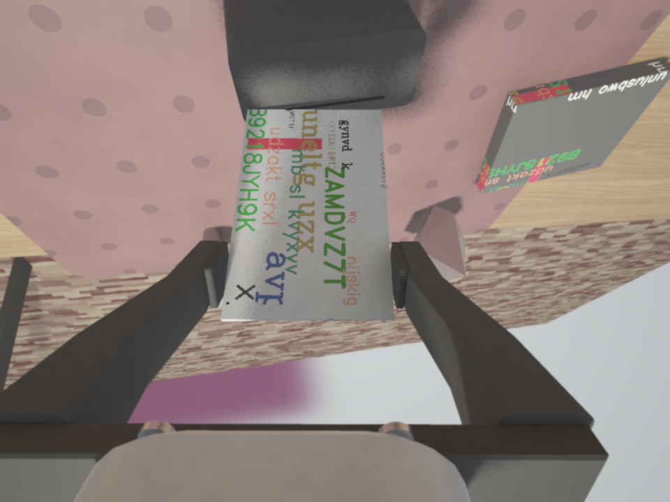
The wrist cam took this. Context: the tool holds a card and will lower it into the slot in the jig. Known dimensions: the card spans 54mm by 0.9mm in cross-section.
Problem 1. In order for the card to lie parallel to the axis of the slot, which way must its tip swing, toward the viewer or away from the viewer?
Away
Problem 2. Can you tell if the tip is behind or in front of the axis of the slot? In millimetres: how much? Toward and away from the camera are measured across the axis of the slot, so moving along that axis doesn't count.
In front, 3.4 mm
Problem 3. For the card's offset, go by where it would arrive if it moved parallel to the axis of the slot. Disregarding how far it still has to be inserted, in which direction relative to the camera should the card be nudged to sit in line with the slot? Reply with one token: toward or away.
away
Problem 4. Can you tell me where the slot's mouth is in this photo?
(321, 105)
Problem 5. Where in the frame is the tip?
(314, 110)
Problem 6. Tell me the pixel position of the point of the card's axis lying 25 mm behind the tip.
(312, 160)
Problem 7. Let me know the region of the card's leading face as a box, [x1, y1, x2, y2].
[250, 109, 377, 111]
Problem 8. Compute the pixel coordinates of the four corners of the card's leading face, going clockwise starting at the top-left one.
(250, 109), (377, 109), (377, 111), (251, 110)
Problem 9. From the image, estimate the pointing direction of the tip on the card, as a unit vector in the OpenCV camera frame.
[0.00, -0.92, 0.40]
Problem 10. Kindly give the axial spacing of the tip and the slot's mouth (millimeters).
5.4 mm
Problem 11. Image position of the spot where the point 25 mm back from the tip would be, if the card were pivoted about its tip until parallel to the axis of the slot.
(325, 155)
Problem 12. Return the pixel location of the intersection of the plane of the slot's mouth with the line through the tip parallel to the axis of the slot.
(312, 101)
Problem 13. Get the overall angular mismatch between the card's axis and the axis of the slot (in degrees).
13°
